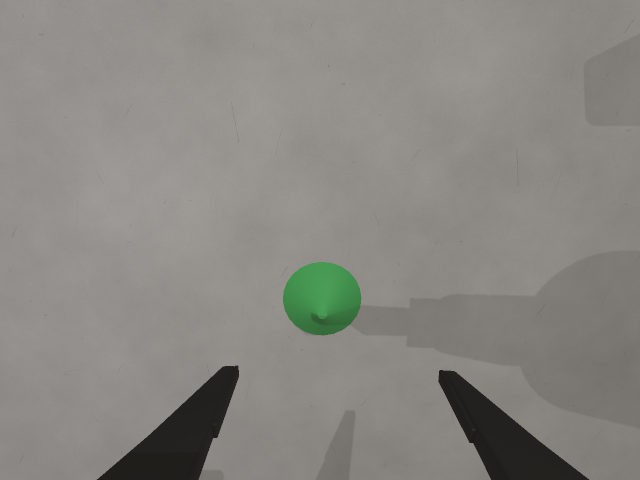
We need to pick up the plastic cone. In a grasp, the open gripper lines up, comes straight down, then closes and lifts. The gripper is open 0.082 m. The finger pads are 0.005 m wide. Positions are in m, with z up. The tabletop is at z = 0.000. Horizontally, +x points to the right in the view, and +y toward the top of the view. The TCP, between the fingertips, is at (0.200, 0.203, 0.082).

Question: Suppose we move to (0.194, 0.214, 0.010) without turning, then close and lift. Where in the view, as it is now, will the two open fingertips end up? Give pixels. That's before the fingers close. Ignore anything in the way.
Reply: (253, 283) and (393, 286)

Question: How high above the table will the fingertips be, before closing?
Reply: 0.010 m

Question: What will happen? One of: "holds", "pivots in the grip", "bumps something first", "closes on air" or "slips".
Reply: slips
